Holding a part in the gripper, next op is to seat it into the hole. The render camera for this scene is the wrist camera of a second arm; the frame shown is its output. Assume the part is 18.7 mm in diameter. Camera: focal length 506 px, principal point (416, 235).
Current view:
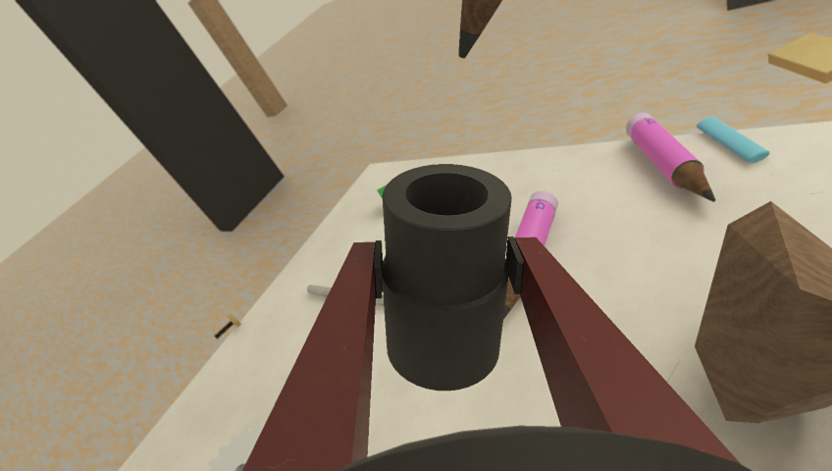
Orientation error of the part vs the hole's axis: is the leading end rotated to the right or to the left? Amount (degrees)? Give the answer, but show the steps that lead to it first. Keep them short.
Leading end at (461, 56)
10 mm back along its center line: (474, 18)
If it were straight, that would be at (463, 14)
The difference has a component of 11.3 px to the right
At about 4.12 px/mm, that's 11.3 / 4.12 = 2.7 mm
Its rear end leans asin(2.7 / 10) = 16° that way, so its leading end points to the left
Answer: Left, 16°

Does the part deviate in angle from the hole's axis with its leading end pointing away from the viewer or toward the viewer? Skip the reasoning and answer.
Away

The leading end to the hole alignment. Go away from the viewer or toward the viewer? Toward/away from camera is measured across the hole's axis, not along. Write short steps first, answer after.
Leading end at (461, 56), hole at (446, 192)
Gap along the axis ≈ 30.0 mm
Pushed straight in, it lands at (457, 162)
Its miss has a component of 30.6 px away from the viewer
Scale that way ≈ 1.74 px/mm
Offset = 30.6 / 1.74 = 17.6 mm
Answer: Toward

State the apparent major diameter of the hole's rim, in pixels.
83 px

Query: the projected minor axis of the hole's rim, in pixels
42 px

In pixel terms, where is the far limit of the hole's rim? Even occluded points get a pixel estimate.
(447, 173)

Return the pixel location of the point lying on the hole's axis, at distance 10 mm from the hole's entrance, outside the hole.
(447, 158)

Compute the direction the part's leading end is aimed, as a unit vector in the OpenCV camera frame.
[-0.25, 0.70, 0.67]

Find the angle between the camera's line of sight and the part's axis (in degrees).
68°

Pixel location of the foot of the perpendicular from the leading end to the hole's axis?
(449, 78)

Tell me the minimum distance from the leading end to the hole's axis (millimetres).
17.8 mm
